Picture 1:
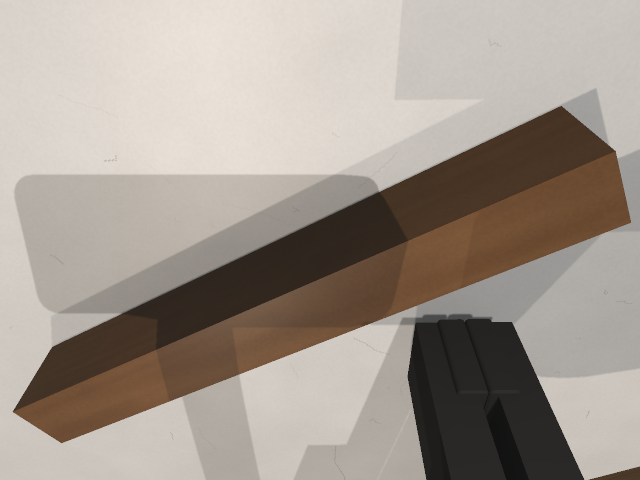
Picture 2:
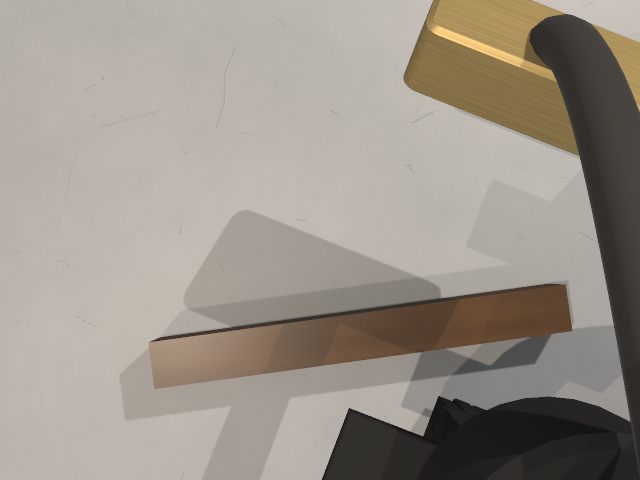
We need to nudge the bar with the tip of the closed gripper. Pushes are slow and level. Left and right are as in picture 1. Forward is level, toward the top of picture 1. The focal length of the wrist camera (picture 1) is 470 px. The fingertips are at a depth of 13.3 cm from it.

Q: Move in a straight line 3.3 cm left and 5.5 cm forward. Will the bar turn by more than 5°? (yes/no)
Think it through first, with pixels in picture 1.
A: The push goes from [457, 350] to [348, 179].
In picture 1, it goes mostly up.
The center of mass is at [275, 299]. Projected to the push's height, it's at [275, 292].
The push's line passes right of the center of mass.
Pushing up, right of the center of mass, turns it counterclockwise.
Answer: yes

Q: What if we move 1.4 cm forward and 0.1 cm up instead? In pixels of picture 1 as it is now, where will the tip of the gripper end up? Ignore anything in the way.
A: [466, 315]

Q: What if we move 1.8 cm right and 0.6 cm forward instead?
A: [526, 335]
